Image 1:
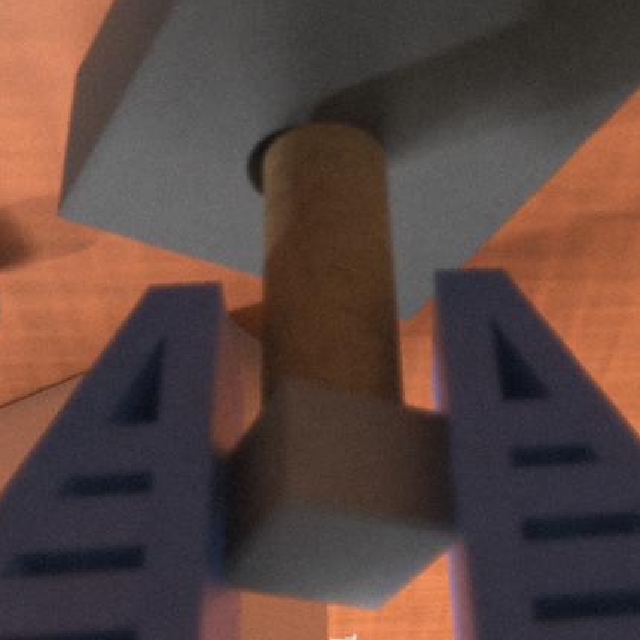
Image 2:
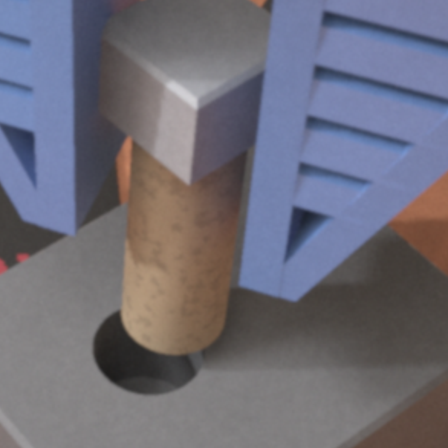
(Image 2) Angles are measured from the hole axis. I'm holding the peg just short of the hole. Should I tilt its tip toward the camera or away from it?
Away from the camera.
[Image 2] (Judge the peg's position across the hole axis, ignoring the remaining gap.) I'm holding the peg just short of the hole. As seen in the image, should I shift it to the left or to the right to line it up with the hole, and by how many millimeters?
To the left, 2 mm
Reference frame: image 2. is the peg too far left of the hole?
no
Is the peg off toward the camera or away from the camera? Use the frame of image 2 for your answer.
away from the camera
